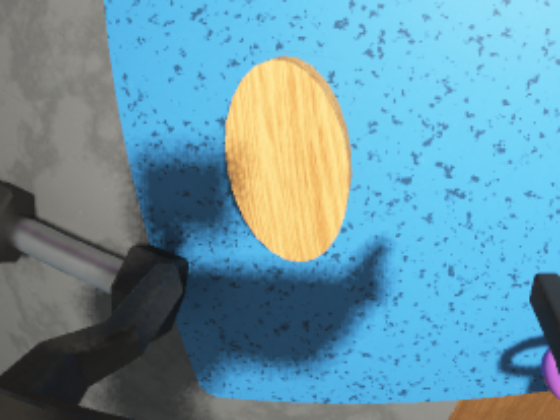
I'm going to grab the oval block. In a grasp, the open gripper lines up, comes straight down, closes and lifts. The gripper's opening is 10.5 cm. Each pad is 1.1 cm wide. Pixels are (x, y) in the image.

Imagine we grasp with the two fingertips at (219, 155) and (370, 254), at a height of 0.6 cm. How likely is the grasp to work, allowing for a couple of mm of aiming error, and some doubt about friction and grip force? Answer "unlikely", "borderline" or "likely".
borderline
